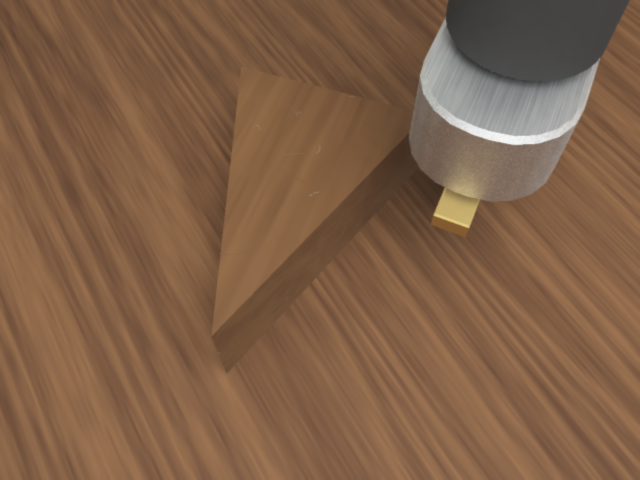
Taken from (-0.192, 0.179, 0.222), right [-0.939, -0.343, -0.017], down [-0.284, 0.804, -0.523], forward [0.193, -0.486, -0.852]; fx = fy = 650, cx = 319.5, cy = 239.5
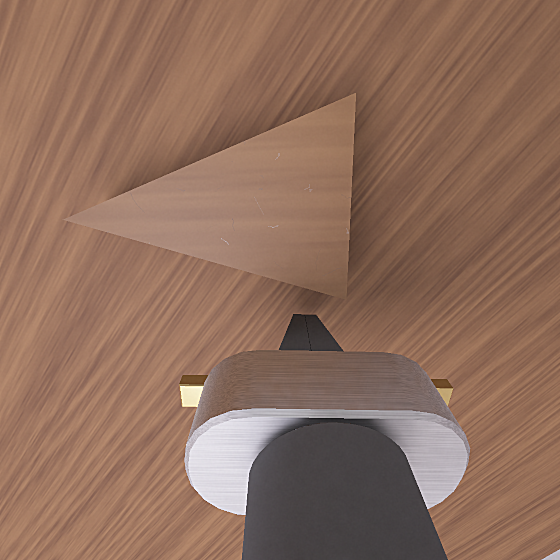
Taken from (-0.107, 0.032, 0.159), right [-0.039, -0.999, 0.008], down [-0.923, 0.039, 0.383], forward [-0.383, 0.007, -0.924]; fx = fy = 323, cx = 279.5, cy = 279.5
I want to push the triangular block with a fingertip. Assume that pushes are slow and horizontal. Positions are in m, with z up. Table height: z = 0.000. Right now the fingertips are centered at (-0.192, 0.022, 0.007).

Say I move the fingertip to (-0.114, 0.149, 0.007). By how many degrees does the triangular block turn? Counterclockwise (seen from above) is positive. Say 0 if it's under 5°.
0
